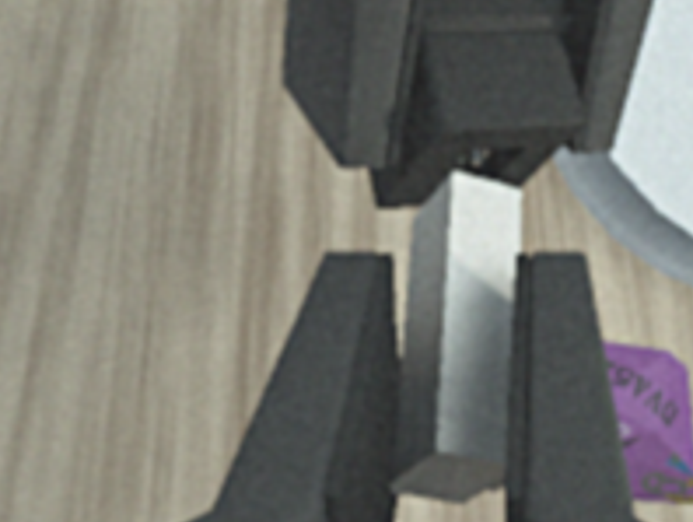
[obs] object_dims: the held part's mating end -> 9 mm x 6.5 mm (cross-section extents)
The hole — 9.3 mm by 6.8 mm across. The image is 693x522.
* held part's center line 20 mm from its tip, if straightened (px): (522, 439)
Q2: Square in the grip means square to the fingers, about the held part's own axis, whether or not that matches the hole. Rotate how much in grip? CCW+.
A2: +29°
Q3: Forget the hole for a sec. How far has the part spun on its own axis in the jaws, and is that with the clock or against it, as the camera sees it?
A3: 29 degrees with the clock
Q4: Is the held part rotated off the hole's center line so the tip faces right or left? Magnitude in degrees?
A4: right, 15°
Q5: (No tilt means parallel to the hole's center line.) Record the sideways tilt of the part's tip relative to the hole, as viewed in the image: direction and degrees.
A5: Right, 15°
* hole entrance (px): (479, 168)
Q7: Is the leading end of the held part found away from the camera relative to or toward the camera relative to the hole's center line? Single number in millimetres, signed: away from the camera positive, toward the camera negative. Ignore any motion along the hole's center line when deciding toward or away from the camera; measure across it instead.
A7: -10.7
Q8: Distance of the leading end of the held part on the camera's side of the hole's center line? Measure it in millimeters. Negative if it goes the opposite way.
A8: 10.7
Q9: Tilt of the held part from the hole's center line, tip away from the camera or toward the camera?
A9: away
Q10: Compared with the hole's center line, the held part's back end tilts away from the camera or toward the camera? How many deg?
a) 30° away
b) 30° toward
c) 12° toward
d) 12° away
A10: c
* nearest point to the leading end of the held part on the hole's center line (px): (495, 231)
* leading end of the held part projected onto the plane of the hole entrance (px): (449, 134)
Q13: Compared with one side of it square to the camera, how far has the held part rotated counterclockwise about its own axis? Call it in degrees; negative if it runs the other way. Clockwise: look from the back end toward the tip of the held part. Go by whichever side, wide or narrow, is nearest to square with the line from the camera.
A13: -24
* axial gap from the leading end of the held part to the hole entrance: 6.6 mm
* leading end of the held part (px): (465, 201)
